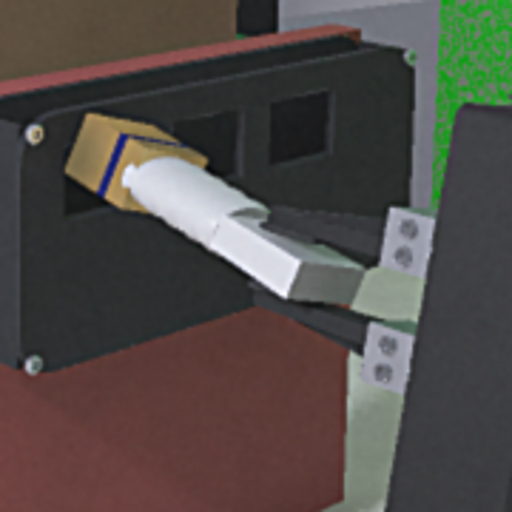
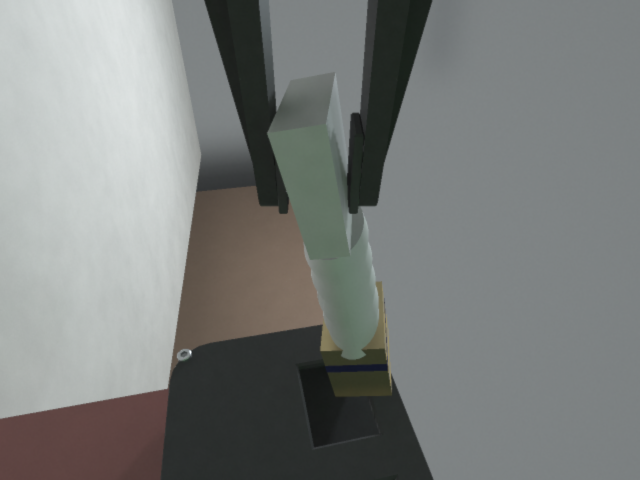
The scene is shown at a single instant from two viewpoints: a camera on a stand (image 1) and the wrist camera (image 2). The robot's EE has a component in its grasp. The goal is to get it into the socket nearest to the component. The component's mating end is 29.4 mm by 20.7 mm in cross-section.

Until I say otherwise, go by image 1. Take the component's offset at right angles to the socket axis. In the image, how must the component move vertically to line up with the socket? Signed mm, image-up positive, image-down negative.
-9.0 mm

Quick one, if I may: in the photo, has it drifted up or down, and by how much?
Up, 9.0 mm

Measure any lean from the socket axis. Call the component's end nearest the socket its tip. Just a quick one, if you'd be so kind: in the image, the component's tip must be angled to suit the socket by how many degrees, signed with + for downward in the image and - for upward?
+12°

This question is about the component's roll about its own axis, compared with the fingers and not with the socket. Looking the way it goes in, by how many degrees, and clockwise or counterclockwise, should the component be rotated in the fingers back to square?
It should be rotated 5° counterclockwise back to square.

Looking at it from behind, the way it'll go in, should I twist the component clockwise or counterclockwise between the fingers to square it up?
counterclockwise

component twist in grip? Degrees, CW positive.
+5°

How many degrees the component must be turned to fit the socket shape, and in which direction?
17° counterclockwise

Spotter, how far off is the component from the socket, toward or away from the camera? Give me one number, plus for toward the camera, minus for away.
+11.1 mm
